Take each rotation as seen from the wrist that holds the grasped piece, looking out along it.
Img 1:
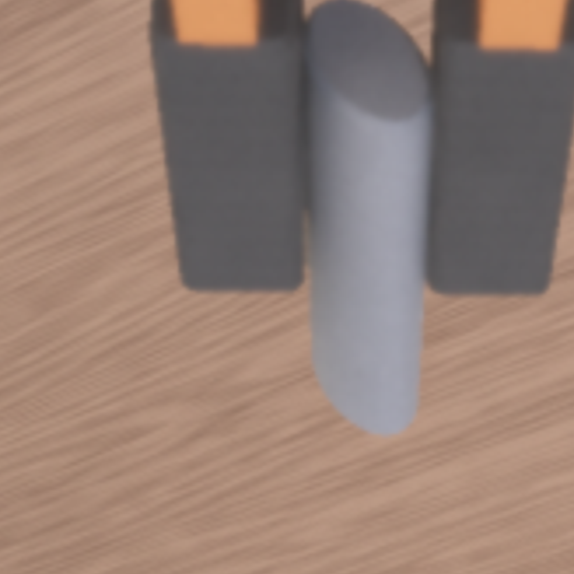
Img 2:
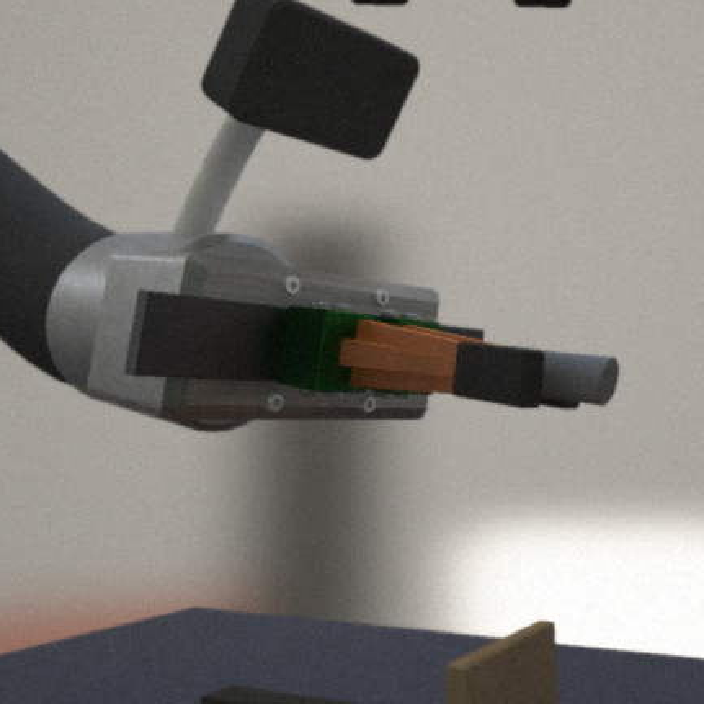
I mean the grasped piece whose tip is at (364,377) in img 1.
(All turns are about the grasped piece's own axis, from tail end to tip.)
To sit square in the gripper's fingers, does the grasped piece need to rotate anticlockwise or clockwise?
clockwise

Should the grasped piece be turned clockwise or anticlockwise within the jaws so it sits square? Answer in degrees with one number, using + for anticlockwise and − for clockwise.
-25
